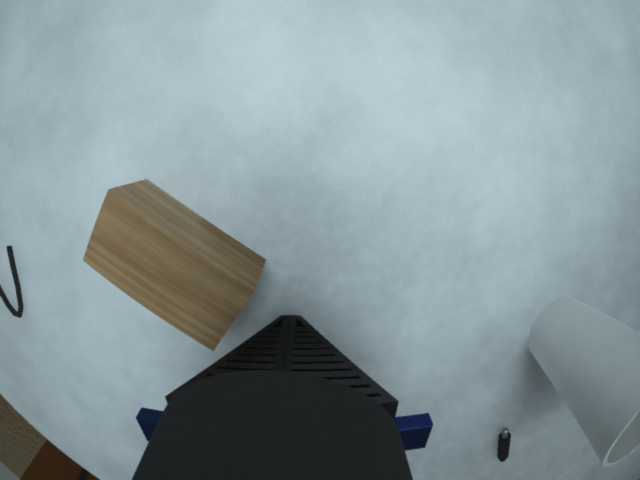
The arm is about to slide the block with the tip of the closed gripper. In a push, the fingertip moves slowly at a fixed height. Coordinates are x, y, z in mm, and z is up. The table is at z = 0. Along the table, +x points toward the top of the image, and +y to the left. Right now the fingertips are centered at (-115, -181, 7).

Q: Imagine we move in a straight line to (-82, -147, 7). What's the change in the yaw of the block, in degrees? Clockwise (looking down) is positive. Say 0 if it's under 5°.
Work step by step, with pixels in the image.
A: The push goes from (290, 321) to (215, 259).
In the image, it goes mostly left.
The center of mass is at (174, 260). Projected to the push's height, it's at (182, 253).
The push's line passes above the center of mass.
Pushing left, above the center of mass, turns it counterclockwise.
Answer: -6
